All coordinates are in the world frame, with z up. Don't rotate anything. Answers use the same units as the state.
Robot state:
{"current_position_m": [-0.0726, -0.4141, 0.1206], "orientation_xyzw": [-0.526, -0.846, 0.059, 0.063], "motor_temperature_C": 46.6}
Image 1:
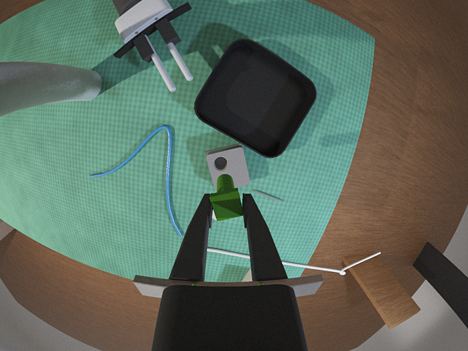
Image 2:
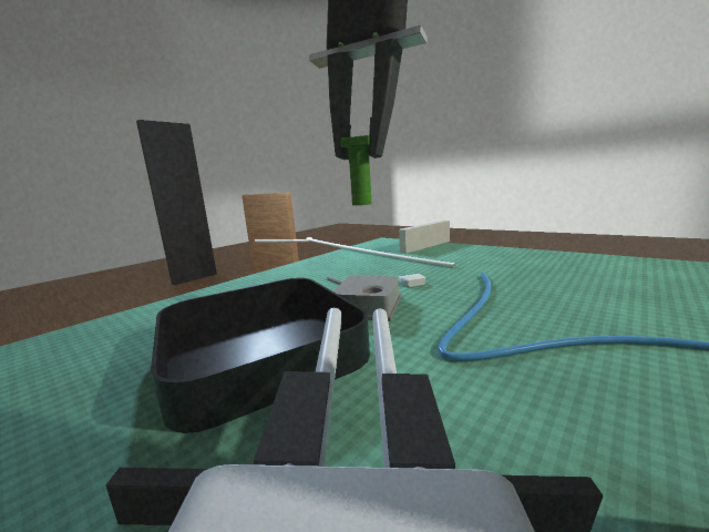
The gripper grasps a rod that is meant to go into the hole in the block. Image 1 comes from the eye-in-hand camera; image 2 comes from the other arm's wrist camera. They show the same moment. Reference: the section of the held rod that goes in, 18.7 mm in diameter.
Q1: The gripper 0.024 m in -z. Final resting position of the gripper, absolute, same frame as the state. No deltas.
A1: [-0.0726, -0.4141, 0.0966]
